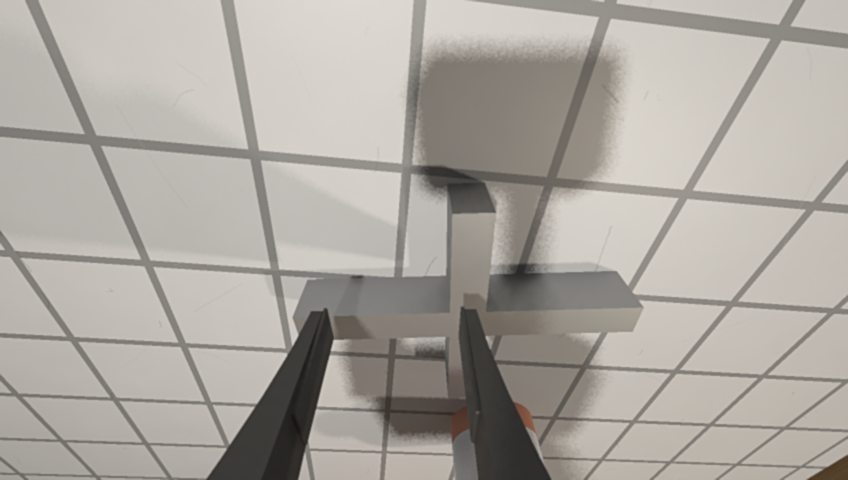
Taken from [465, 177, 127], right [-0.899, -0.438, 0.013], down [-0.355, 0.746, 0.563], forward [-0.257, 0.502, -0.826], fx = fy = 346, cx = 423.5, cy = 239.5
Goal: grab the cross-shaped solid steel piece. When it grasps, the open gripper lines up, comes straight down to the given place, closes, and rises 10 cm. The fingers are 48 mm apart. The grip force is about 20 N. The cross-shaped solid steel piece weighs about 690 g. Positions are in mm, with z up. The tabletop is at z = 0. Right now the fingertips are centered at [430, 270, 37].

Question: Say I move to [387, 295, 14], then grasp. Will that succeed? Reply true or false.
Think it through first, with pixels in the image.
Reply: Open fingertips: [410, 345] and [507, 344]
Their height above the table: 14 mm
Way in: clear.
The fingers overlap it by 10 mm from their tips.
Width at the pads: 14 mm
Once gripped, the pads press on it head-on.
Weight: about 690 g
Center of mass: [464, 304], 26 mm horizontally from the middle of where it's gripped
The pads can hold that.
Answer: true
